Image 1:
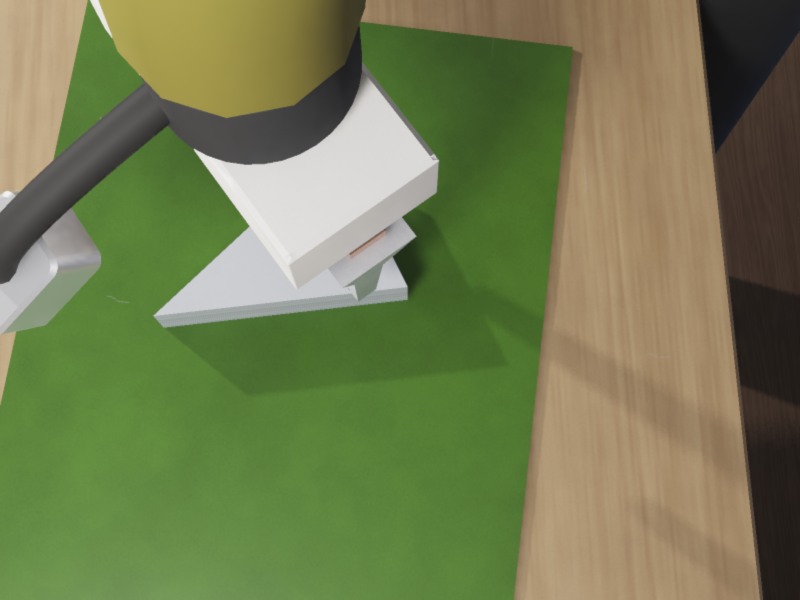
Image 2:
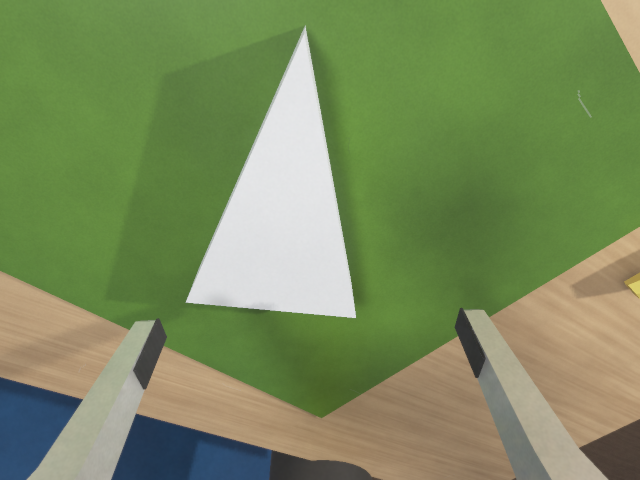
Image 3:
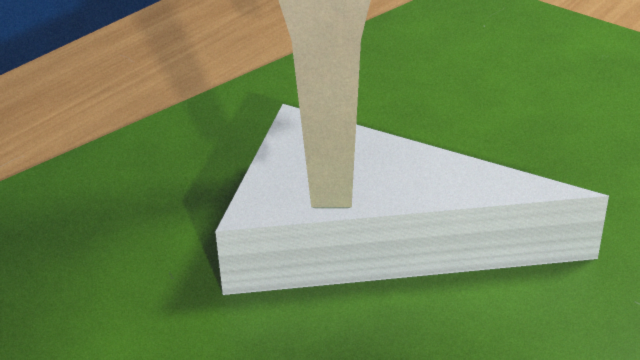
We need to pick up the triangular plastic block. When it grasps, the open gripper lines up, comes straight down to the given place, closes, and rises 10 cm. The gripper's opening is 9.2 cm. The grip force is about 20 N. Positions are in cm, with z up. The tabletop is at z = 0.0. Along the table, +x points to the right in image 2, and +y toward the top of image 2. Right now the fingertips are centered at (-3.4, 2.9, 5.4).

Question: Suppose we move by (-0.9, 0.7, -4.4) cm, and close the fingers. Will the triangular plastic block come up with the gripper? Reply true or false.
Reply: true

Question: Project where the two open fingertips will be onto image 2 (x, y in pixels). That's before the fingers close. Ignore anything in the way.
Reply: (172, 230) and (401, 222)

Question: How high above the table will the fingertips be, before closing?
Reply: 1.0 cm

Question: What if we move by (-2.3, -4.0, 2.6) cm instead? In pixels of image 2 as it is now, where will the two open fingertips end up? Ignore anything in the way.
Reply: (96, 477) and (384, 467)

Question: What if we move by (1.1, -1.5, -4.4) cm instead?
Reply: (231, 272) and (442, 265)

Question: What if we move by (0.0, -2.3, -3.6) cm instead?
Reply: (204, 298) and (418, 291)

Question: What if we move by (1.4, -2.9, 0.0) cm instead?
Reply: (223, 380) and (478, 372)

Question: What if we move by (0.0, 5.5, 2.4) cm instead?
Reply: (38, 222) and (571, 204)

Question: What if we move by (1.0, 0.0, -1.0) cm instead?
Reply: (202, 302) and (475, 293)

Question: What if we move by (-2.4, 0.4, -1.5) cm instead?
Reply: (102, 287) and (374, 278)
